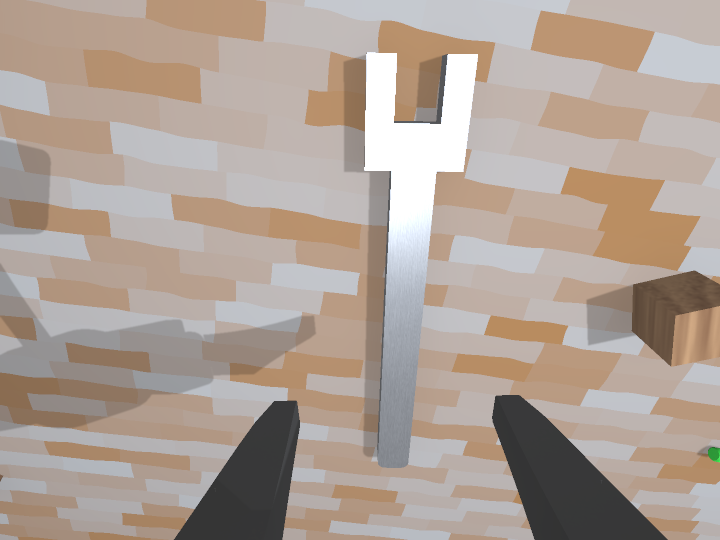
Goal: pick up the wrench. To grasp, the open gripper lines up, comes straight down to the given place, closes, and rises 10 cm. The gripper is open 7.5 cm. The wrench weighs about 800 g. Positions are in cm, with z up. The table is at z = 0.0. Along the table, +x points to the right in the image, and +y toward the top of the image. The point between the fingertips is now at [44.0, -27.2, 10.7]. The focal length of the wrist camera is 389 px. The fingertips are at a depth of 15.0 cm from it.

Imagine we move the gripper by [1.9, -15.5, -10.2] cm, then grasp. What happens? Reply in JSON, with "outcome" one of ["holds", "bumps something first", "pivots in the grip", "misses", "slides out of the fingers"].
{"outcome": "pivots in the grip"}

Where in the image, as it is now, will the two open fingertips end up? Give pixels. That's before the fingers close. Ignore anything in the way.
[353, 459] and [448, 456]

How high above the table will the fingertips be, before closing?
0.5 cm

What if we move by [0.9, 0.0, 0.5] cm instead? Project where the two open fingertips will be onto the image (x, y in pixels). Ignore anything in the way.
[319, 420] and [520, 416]

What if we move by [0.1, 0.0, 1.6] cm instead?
[295, 445] and [511, 440]
